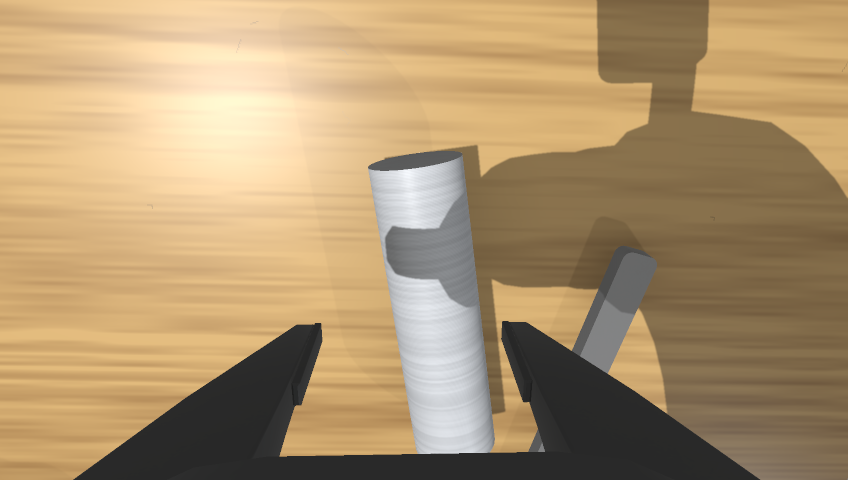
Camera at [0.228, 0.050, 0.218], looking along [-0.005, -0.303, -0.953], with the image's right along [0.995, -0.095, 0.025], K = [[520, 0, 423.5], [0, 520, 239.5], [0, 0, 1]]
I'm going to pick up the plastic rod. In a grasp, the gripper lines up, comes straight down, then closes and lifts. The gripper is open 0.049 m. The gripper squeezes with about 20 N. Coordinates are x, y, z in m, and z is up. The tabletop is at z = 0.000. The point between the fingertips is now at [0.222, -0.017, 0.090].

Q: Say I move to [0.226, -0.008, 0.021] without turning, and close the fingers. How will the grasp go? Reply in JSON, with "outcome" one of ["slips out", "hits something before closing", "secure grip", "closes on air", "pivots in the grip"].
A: {"outcome": "secure grip"}

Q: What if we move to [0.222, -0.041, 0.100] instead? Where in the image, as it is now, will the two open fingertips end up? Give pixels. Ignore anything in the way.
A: [330, 428] and [511, 425]

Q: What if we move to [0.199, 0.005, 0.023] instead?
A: [281, 204] and [409, 203]

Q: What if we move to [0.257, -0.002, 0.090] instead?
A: [445, 270] and [629, 268]

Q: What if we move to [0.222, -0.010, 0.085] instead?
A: [321, 302] and [497, 300]

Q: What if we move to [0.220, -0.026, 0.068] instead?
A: [332, 327] and [485, 325]

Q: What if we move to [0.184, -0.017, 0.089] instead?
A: [188, 342] and [366, 340]

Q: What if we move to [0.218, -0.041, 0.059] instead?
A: [335, 354] and [477, 352]

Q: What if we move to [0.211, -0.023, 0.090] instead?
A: [285, 356] and [462, 354]
